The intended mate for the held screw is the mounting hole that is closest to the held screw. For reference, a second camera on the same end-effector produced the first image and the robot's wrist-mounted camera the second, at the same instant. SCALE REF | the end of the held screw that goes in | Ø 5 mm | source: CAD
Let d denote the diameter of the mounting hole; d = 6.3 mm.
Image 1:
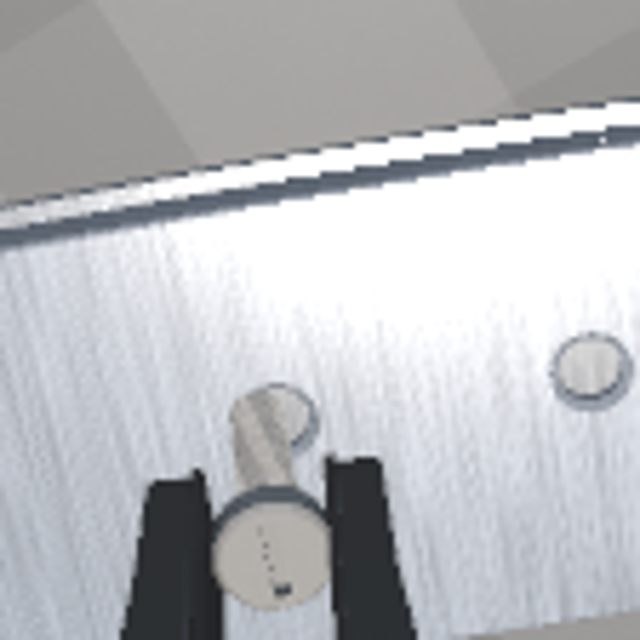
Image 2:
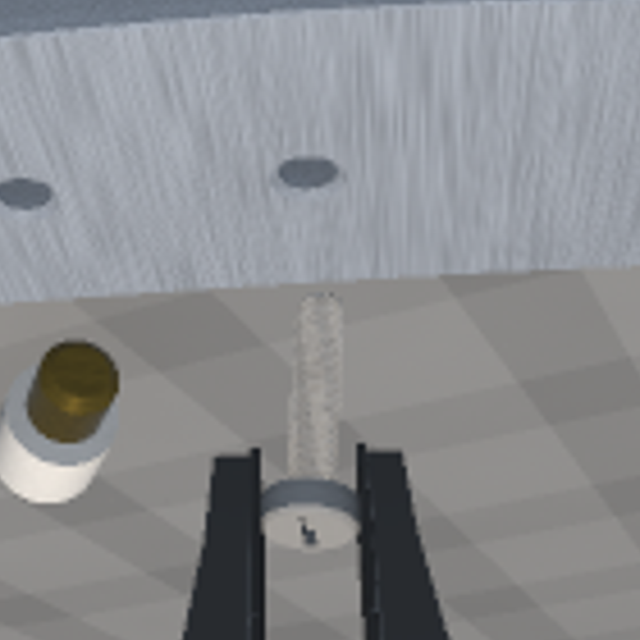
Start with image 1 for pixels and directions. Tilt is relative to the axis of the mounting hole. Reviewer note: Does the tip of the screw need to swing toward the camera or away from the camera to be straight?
The tip needs to swing 3° away from the camera.

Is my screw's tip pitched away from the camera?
No.

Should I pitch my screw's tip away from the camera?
Yes.

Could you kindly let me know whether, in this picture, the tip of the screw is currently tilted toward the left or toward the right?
The tip is tilted toward the left.

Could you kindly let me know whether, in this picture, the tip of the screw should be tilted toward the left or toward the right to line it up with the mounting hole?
The tip should be tilted toward the right.

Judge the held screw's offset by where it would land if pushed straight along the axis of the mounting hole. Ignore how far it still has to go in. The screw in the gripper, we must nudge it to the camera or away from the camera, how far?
Away from the camera, 5.4 mm.

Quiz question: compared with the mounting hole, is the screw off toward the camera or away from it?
Toward it

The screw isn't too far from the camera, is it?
No, it isn't.

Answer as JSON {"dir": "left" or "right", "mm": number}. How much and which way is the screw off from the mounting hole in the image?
{"dir": "left", "mm": 1.9}
